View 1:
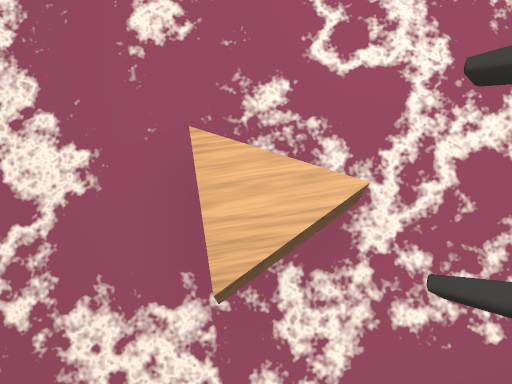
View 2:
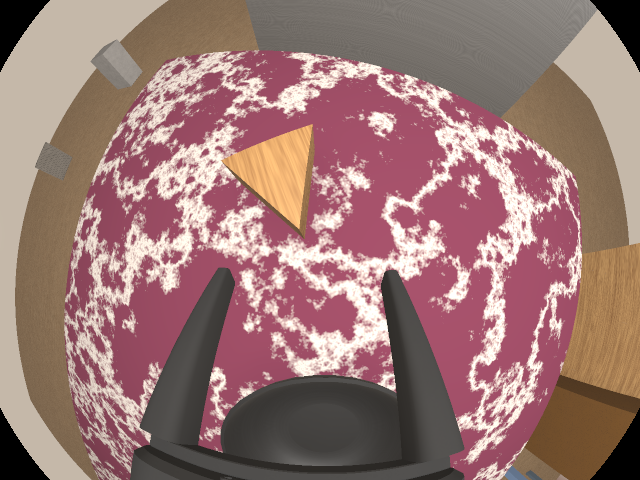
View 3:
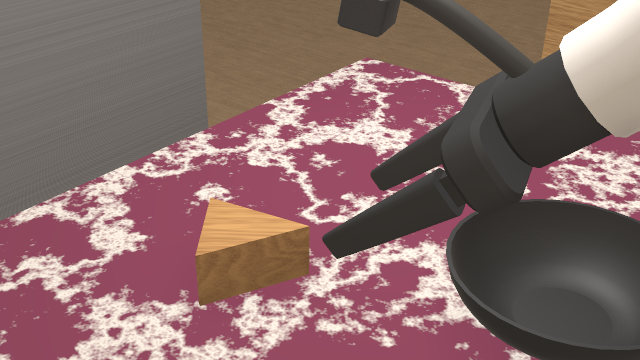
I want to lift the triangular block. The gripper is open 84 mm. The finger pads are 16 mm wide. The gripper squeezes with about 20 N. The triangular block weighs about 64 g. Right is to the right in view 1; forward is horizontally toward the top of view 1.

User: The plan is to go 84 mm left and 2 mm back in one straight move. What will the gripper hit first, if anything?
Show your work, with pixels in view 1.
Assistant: Path of the gripper's tip: [453, 175] to [241, 179]
Height above the table: 56 mm to 56 mm
Nothing is in the way.
Answer: Nothing
